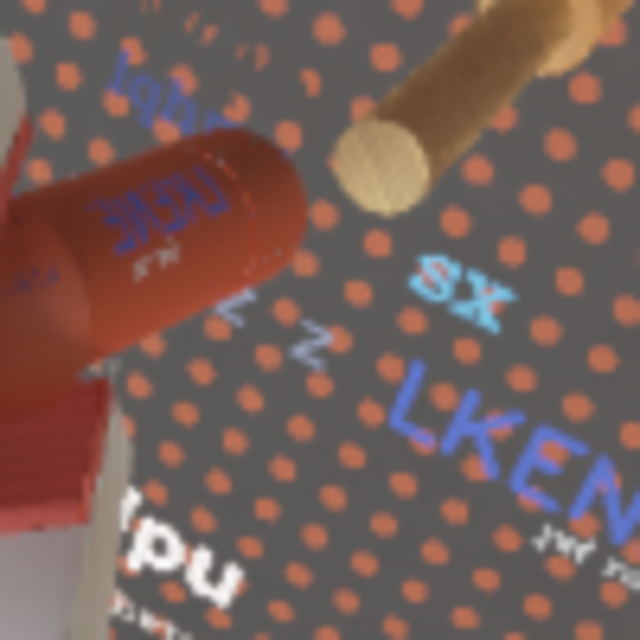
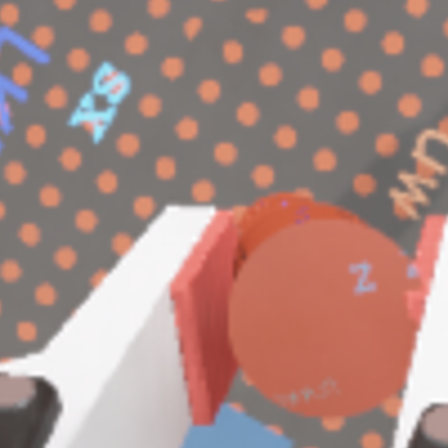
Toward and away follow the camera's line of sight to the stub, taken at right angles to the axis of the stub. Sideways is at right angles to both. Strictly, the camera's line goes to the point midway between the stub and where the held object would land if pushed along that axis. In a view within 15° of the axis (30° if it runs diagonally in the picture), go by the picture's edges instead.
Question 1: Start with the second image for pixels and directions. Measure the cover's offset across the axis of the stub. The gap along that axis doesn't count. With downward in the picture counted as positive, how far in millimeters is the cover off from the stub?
-10 mm
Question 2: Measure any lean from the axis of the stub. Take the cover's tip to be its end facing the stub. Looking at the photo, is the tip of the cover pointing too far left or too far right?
It's pointing too far left.
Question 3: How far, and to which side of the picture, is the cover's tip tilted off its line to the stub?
11° to the left
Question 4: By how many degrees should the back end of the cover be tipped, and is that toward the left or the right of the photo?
11°, toward the left.
